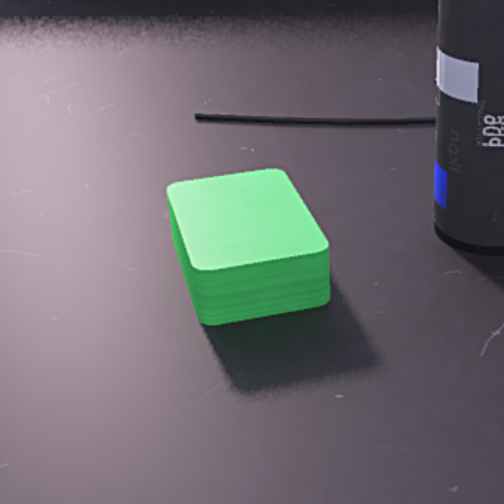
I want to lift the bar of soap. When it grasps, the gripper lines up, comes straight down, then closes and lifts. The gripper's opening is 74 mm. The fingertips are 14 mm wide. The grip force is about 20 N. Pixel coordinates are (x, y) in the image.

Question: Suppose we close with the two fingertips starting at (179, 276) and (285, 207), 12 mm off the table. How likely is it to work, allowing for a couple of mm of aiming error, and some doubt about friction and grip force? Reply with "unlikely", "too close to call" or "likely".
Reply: unlikely
